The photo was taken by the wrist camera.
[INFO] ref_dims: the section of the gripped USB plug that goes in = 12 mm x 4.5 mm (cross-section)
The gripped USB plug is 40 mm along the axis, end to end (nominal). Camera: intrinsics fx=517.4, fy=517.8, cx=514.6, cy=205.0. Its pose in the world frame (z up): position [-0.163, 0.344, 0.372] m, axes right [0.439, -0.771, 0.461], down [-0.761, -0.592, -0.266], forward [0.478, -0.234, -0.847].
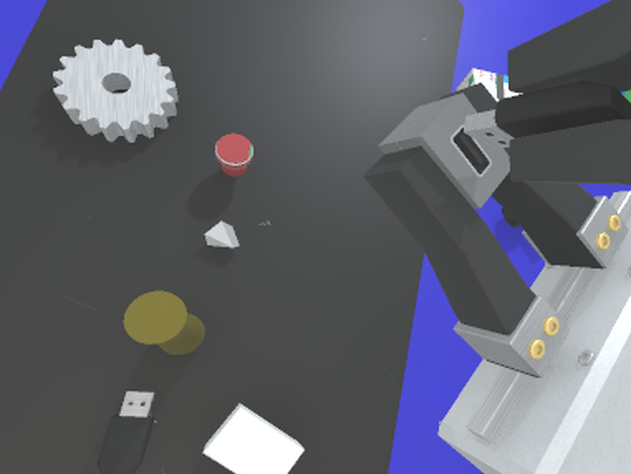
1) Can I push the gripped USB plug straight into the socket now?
Not yet. Swing the gripped USB plug's back end 12.7° to the near side, pivoting on its tip. Twist it 29.2° clockwise, as seen from its back end. Move the gripped USB plug 4 mm toward the bottom of the picture. Then guide it straight in.
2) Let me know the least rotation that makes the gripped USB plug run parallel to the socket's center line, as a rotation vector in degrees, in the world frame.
[-8, -9, -4]
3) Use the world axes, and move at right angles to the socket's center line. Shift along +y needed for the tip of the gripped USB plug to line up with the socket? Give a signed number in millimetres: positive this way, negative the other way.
-3
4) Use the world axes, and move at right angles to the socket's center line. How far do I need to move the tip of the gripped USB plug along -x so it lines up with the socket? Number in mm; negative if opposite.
2
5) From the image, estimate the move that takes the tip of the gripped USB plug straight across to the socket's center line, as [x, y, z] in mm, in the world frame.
[-2.2, -3.4, -1.3]
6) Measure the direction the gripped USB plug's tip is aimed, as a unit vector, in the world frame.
[-0.11, 0.44, -0.89]
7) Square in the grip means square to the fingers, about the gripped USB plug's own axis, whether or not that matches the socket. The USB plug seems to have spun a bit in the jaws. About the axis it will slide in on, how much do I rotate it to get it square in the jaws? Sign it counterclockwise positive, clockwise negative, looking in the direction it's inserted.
16.1°
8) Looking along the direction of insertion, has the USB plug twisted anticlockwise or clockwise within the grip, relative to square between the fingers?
clockwise
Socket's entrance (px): (471, 151)
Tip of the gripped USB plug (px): (479, 133)
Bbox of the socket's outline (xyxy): [451, 126, 490, 175]
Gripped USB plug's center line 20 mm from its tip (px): (545, 121)
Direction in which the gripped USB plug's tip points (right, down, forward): [-0.80, 0.06, 0.60]
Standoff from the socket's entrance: 5 mm
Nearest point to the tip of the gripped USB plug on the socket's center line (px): (484, 149)
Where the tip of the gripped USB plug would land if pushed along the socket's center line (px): (467, 135)
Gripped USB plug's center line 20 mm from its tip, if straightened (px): (533, 122)
